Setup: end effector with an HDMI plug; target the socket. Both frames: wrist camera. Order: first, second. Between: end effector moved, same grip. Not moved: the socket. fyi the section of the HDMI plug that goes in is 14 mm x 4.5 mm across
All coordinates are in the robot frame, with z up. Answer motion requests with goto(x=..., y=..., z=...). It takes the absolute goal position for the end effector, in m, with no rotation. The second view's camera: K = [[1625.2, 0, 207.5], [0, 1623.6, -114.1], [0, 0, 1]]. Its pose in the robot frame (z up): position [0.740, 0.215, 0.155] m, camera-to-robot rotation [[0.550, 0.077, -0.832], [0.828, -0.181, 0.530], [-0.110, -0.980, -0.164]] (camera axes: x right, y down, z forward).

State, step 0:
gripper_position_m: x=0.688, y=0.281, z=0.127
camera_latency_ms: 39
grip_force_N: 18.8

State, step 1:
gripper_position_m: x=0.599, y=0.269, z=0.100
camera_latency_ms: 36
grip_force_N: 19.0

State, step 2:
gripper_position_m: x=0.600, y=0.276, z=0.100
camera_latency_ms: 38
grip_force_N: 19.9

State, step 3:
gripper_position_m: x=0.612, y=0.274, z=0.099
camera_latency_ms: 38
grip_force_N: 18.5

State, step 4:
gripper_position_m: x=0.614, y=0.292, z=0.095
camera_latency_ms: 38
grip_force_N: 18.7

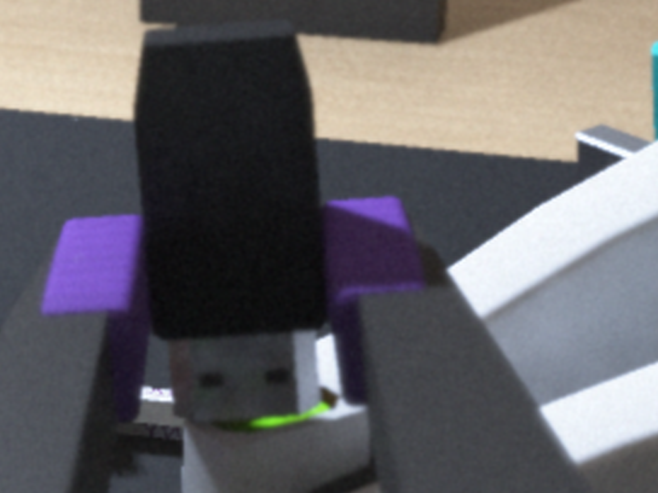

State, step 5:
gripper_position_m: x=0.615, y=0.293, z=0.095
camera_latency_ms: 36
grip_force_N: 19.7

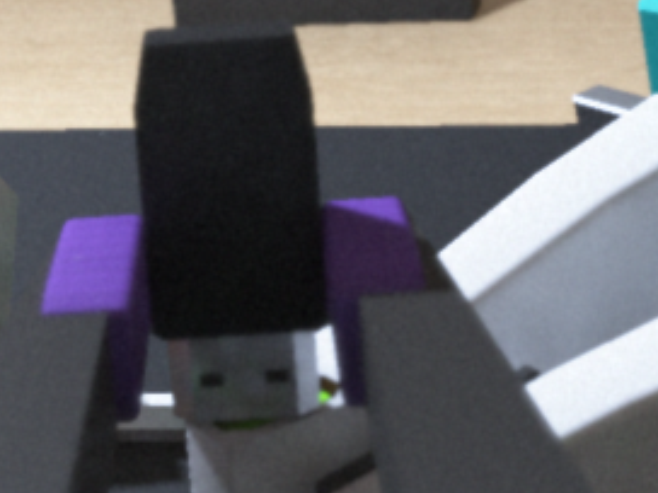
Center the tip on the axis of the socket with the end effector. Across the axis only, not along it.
goto(x=0.615, y=0.297, z=0.095)
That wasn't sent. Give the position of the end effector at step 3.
x=0.612, y=0.274, z=0.099
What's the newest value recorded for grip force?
19.7 N
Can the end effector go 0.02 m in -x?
goto(x=0.595, y=0.293, z=0.095)
